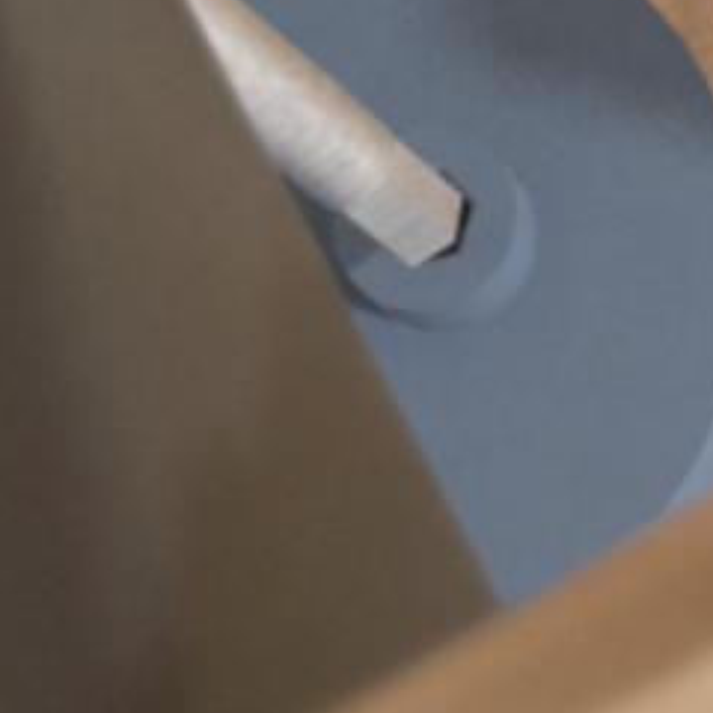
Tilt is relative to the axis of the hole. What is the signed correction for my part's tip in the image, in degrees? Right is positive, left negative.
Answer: -13.5°
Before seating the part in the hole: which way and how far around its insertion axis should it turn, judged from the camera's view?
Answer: clockwise 12.1°
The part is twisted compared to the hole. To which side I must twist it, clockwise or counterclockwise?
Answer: Clockwise
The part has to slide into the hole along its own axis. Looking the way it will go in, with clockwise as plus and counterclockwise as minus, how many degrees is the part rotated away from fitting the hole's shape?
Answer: -12.1°
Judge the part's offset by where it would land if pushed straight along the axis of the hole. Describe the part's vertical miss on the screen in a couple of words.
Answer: Too far down
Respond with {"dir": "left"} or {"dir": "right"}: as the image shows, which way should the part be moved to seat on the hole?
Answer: {"dir": "left"}
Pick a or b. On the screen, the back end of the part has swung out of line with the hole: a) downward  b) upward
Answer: b
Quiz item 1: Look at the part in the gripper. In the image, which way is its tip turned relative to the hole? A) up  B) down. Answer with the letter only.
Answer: B
